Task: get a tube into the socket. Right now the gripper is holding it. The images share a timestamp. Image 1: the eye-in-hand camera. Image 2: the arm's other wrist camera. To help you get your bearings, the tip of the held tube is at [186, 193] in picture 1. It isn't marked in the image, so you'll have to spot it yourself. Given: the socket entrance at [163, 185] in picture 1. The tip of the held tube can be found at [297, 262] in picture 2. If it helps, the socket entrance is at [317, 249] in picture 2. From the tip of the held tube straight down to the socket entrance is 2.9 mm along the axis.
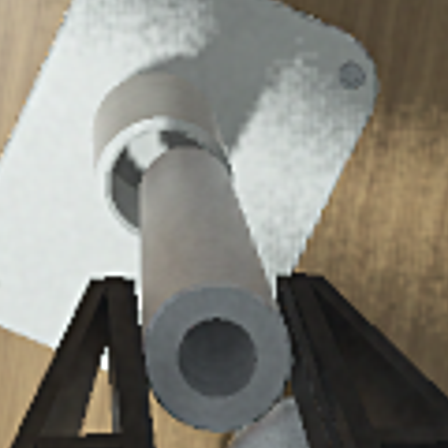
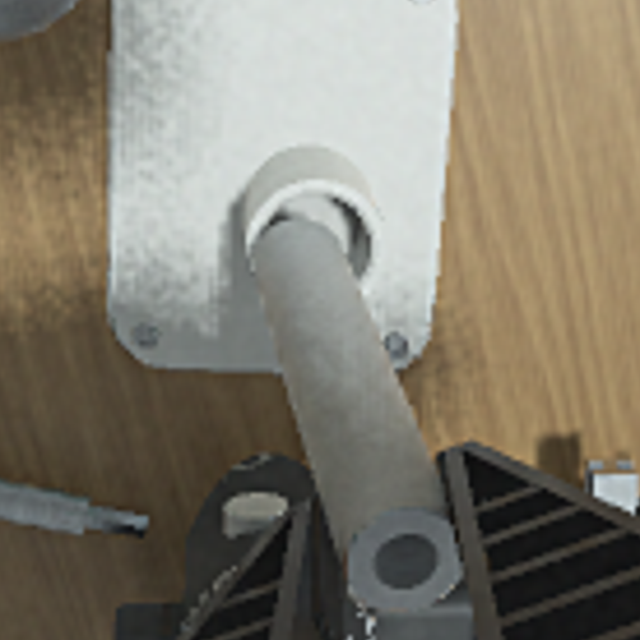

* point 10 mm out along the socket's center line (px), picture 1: [168, 212]
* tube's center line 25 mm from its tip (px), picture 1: [193, 233]
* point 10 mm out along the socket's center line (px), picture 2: [321, 270]
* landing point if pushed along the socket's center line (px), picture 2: [297, 256]
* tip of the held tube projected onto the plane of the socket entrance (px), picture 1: [184, 185]
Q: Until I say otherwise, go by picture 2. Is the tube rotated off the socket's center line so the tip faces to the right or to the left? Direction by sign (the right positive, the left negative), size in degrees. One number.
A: -4
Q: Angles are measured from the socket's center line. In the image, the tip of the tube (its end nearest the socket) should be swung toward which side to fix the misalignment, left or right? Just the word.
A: right
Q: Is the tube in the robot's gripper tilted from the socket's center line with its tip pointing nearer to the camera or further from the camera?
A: nearer
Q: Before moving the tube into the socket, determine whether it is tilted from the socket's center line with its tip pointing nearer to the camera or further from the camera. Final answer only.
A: nearer
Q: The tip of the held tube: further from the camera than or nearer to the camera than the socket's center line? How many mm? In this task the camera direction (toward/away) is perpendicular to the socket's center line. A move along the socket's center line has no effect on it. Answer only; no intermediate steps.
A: further, 0.4 mm
